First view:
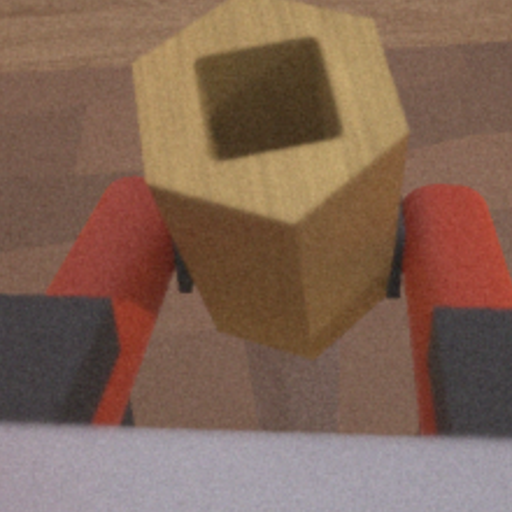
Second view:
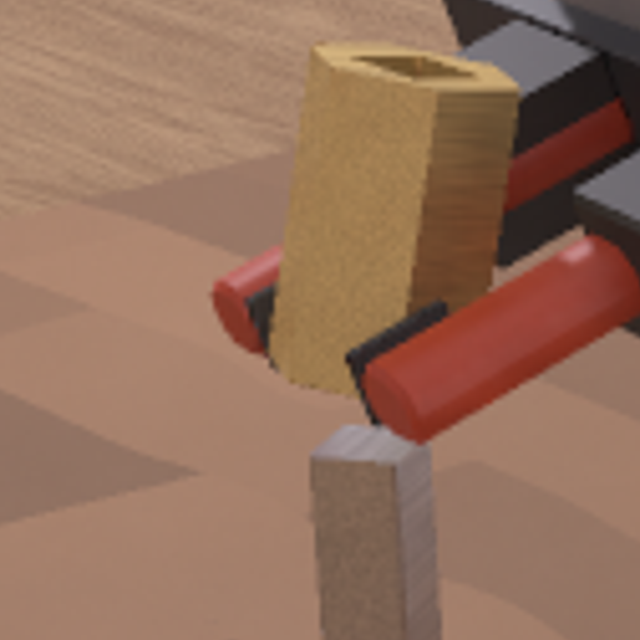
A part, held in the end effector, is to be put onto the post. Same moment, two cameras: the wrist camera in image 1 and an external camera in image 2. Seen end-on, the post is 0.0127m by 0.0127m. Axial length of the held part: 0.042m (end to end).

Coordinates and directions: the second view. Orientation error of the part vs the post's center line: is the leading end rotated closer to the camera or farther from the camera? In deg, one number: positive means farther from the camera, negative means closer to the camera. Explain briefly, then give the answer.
If it were straight, the part would be seen about 71° from end-on
It's seen about 76° from end-on
Its tail end leans 76 - 71 = 5° farther from the camera, so its leading end points closer to the camera
So: -5
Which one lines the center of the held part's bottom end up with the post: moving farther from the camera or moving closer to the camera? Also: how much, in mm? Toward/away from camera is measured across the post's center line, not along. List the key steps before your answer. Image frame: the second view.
The second view: leading end at [370, 377], post at [369, 444]
The first view: leading end at [293, 269], post at [287, 293]
Let g be the gap along the axis, d the offset away from the second view's camera, and s the offset to the right in the second view
s ≈ 0.7 mm
In the second view it looks 8.8 mm out along the axis: 0.94 g + 0.33 d = 8.8
In the first view it looks 1.2 mm across the axis (right is positive): 0.84 d - 0.55 s = 1.2
Solving: g = 8.7 mm, d = 1.9 mm
So: closer, 1.9 mm
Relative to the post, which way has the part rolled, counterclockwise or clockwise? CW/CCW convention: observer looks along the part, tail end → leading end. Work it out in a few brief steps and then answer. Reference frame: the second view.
Across its leading end, its midline runs from [292, 382] to [445, 371]
Matched to the post, that would run from [330, 394] to [408, 360]
So it's rolled about 26° clockwise
So: clockwise
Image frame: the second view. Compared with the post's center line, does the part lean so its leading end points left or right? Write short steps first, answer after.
Leading end at [370, 377]
30 mm back along its center line: [402, 155]
If it were straight, that would be at [355, 158]
The difference has a component of 47.2 px right
At about 7.69 px/mm, that's 47.2 / 7.69 = 6.1 mm
Its tail end leans asin(6.1 / 30) = 12° that way, so its leading end points left
So: left
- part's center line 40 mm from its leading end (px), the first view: [267, 107]
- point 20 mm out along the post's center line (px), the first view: [281, 211]
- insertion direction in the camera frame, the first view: [0.00, 0.64, 0.77]
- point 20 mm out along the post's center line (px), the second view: [359, 299]
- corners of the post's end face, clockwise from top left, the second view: [306, 456], [343, 424], [431, 431], [395, 463]
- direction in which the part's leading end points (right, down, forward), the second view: [-0.17, 0.96, 0.23]
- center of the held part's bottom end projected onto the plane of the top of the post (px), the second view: [374, 438]
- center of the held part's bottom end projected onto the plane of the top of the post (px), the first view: [295, 301]
